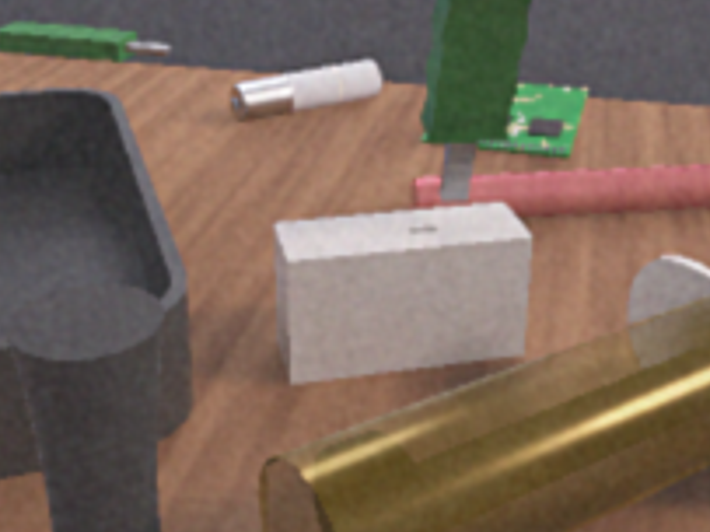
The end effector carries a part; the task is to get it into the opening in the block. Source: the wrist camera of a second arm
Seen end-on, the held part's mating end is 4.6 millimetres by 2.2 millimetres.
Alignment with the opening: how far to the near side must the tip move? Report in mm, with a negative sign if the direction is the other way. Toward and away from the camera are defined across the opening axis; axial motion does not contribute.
3
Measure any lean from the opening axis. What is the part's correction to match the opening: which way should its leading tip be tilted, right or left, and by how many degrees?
Right, 5 degrees
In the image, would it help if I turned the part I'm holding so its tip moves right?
Yes
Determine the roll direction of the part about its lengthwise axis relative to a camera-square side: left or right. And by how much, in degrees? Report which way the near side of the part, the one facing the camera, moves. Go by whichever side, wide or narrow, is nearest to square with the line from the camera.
Unclear from this view: somewhere between 3 deg right and 63 deg right. I'd look again from closer, or from another side.
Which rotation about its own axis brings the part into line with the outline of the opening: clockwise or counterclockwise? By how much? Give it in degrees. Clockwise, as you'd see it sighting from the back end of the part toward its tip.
Can't tell exactly from this view: somewhere between 43 deg clockwise and 17 deg counterclockwise. I'd look again from closer, or from another side.
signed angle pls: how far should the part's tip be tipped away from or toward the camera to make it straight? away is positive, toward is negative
-14°
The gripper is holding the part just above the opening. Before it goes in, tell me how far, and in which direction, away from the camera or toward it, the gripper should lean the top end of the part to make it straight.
14 degrees, away from the camera
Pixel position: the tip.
(453, 197)
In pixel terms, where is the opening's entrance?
(423, 229)
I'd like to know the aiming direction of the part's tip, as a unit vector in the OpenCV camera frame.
[-0.09, 0.80, 0.59]
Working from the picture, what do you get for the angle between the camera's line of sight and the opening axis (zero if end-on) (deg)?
65 deg
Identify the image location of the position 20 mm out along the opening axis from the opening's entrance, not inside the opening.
(426, 117)
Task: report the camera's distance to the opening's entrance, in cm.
18.3 cm
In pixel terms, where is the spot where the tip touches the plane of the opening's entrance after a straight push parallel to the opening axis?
(452, 222)
